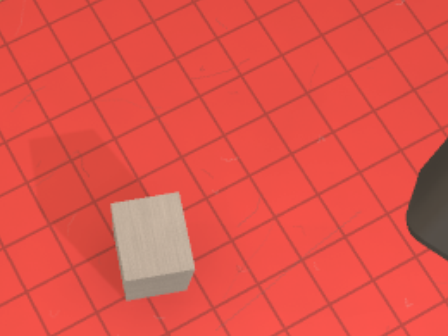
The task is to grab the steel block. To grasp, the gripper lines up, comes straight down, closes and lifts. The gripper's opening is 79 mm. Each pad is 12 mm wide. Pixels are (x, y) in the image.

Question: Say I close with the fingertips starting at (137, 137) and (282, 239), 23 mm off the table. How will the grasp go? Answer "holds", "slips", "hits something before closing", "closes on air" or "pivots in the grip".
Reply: closes on air
